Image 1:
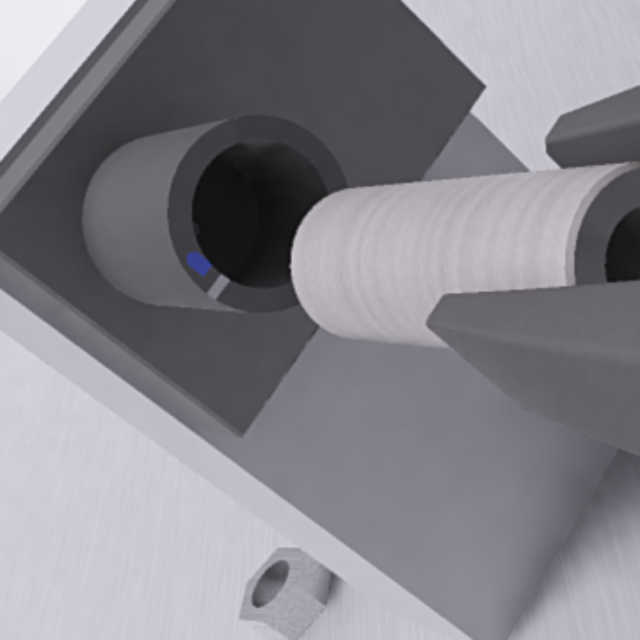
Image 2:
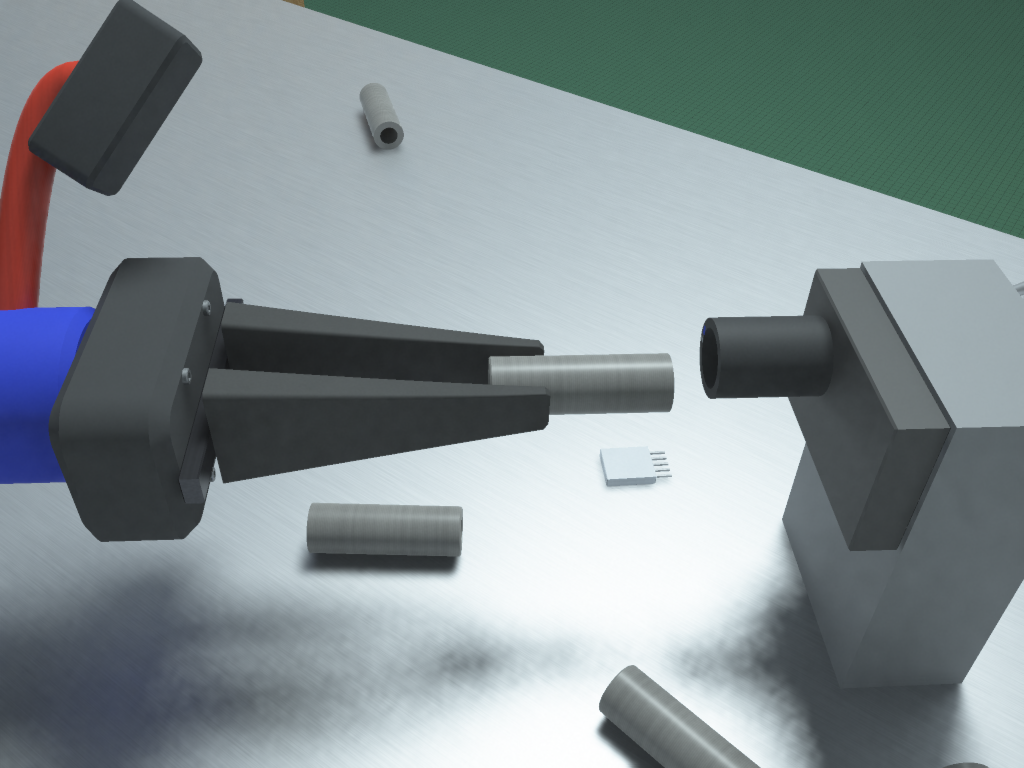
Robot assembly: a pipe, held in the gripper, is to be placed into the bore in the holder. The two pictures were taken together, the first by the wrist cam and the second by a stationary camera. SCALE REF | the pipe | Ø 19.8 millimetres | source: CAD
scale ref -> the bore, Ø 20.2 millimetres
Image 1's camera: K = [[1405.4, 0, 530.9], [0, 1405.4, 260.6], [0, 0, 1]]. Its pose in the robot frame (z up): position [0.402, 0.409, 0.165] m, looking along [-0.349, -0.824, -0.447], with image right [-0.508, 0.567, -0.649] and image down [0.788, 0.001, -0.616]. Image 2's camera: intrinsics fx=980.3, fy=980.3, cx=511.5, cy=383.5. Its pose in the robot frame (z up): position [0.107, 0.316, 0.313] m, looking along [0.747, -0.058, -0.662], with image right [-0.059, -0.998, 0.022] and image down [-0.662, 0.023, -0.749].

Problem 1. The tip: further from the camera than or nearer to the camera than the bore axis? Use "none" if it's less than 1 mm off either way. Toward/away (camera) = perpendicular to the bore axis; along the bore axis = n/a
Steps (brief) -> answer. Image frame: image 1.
Image 1: tip at (360, 263), bore at (263, 214)
Image 2: tip at (667, 382), bore at (709, 358)
Let g be the gap along the axis, d the offset away from image 1's camera, and s the offset downward in image 1
s ≈ 6.9 mm
In image 1 it looks 12.0 mm out along the axis: 0.4 g + 0.91 d - 0.04 s = 12.0
In image 2 it looks 13.8 mm out along the axis: 0.97 g + 0.25 s = 13.8
Solving: g = 12.4 mm, d = 8.0 mm
Final answer: Further

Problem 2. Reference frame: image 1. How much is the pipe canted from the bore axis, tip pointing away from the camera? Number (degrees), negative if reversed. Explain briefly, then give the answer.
If it were straight, the pipe would be seen about 28° from end-on
It's seen about 28° from end-on
Its rear end leans 28 - 28 = 0°
Final answer: 0

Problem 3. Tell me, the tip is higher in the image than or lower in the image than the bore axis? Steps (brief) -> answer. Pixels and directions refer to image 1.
Tip at (360, 263), bore at (263, 214)
Gap along the axis ≈ 12.5 mm
Pushed straight in, it lands at (318, 263)
Its miss has a component of 51.0 px toward the bottom of the picture
Scale that way ≈ 7.34 px/mm
Offset = 51.0 / 7.34 = 6.9 mm
Final answer: Lower
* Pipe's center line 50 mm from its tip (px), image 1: (590, 264)
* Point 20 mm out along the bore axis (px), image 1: (330, 209)
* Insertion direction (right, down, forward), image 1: [-0.57, 0.00, 0.82]
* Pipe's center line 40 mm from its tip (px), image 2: (548, 385)
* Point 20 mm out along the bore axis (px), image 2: (649, 359)
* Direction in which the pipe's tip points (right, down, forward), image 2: [1.00, -0.02, 0.06]
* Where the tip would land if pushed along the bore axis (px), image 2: (704, 381)
